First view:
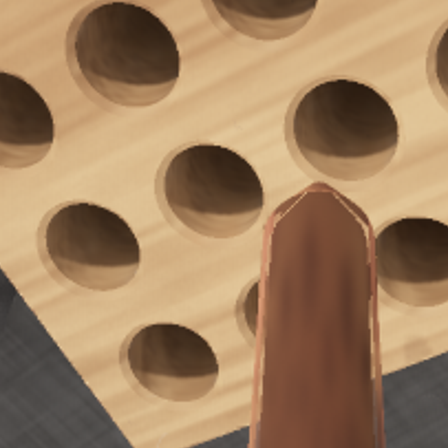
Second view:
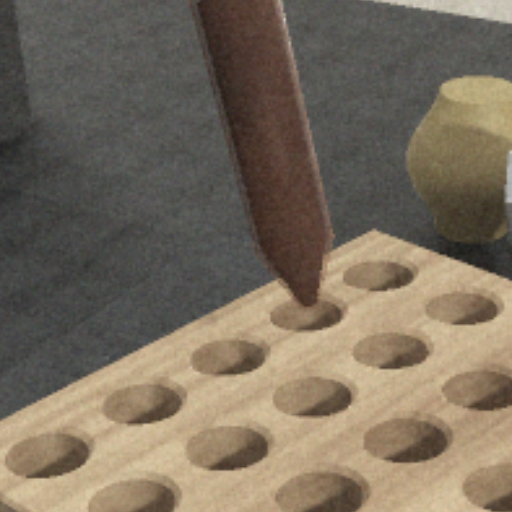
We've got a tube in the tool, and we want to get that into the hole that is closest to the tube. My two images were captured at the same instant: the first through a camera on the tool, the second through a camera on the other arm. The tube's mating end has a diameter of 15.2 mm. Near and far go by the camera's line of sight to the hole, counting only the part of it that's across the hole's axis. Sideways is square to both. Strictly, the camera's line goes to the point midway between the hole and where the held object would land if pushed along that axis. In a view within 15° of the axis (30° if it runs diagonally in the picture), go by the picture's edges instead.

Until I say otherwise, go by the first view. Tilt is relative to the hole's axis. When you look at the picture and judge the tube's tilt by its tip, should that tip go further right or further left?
The tip should go further right.
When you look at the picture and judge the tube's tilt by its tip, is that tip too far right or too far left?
The tip is too far left.
